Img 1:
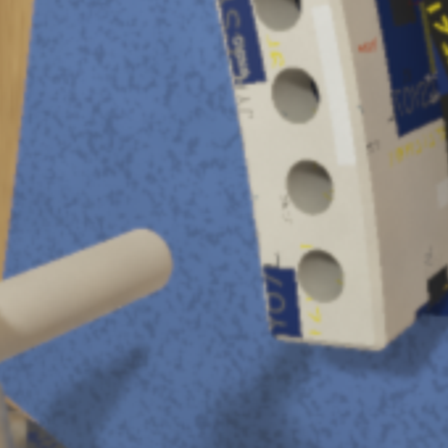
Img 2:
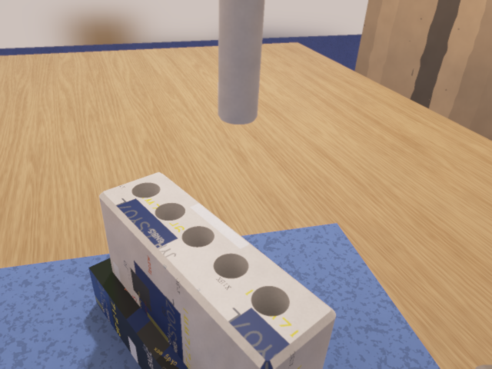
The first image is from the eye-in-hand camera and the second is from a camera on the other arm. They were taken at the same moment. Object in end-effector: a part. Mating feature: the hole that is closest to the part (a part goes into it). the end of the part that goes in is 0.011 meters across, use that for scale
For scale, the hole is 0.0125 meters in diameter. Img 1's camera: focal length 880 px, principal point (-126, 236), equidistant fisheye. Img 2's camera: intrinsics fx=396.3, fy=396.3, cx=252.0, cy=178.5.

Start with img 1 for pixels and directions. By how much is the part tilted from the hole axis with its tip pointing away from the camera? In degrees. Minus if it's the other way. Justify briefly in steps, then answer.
If it were straight, the part would be seen about 45° from end-on
It's seen about 44° from end-on
Its tail end leans 45 - 44 = 1° towards the camera, so its tip points away from the camera
Answer: 1
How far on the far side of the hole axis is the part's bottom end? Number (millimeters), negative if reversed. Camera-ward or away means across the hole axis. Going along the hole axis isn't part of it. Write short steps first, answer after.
Img 1: tip at (150, 258), hole at (309, 187)
Img 2: tip at (237, 117), hole at (231, 265)
Let g be the gap along the axis, d the offset away from img 1's camera, and s the offset downward in img 1
s ≈ -0.1 mm
In img 1 it looks 30.1 mm out along the axis: 0.55 g + 0.84 d = 30.1
In img 2 it looks 40.5 mm out along the axis: 0.71 g - 0.6 d - 0.36 s = 40.5
Solving: g = 56.2 mm, d = -1.0 mm
Answer: -1.0
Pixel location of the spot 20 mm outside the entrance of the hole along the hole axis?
(261, 209)
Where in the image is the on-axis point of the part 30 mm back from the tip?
(21, 312)
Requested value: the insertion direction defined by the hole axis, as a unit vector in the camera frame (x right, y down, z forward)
[0.83, -0.26, 0.49]
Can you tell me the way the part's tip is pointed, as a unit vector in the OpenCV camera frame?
[0.83, -0.26, 0.49]
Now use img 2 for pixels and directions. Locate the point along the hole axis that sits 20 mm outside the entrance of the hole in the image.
(232, 220)
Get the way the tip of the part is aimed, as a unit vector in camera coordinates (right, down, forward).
[-0.05, 0.85, 0.53]
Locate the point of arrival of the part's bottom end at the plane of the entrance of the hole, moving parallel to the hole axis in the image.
(232, 264)
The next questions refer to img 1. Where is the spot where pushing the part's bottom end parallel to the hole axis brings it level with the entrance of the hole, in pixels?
(311, 185)
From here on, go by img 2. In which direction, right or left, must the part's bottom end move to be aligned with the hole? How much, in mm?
Left, 0.3 mm
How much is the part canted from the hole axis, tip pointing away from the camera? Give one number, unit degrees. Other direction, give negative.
0
